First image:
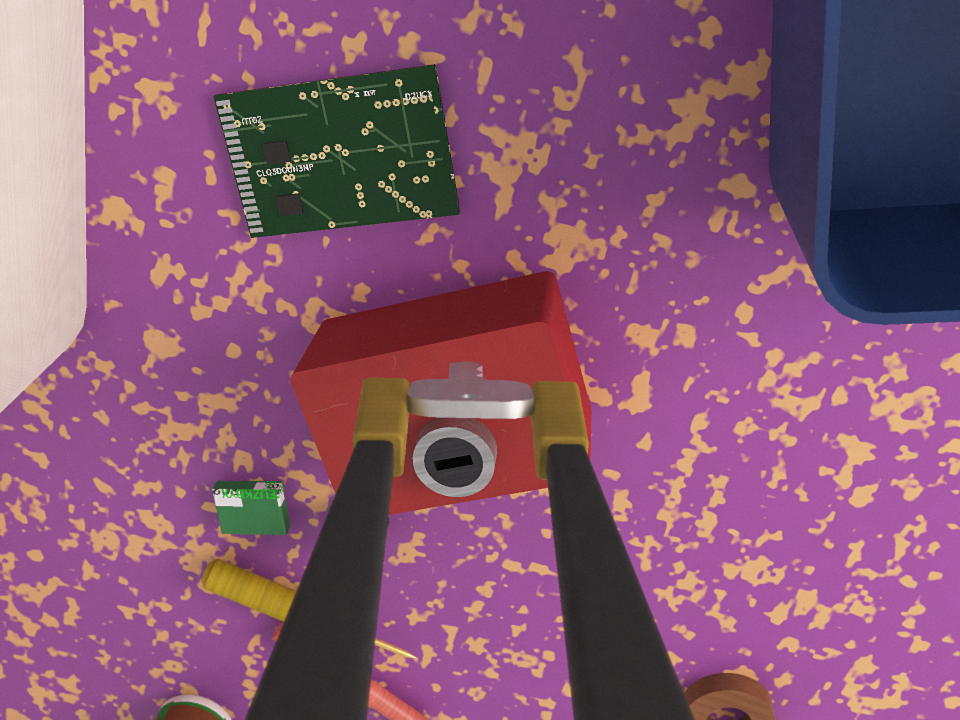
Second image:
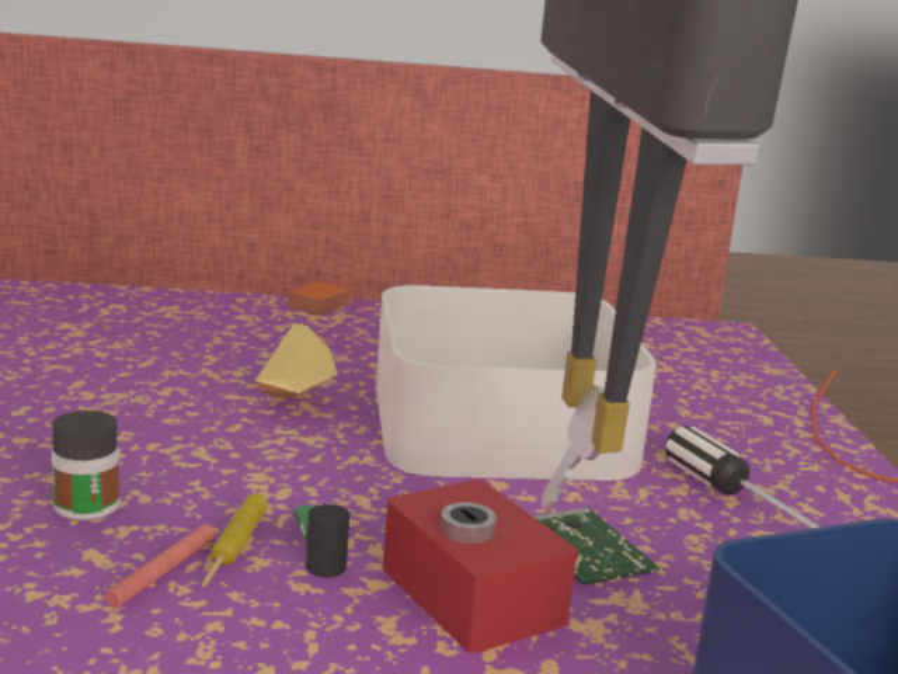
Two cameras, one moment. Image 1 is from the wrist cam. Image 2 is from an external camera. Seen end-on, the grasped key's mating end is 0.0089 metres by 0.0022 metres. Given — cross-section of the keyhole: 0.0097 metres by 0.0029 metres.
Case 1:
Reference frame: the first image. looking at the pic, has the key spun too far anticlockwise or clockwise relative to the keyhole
clockwise
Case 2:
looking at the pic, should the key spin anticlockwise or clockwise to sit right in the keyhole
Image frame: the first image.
anticlockwise
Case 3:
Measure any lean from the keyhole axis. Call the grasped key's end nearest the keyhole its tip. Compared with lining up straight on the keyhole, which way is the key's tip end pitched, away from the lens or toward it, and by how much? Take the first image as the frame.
Away from the lens, 20°
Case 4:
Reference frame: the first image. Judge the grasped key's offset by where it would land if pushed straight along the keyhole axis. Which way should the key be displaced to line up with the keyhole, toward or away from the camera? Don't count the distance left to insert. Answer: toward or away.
away
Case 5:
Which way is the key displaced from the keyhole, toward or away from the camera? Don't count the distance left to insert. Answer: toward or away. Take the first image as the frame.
toward
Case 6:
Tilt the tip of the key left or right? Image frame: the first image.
Right
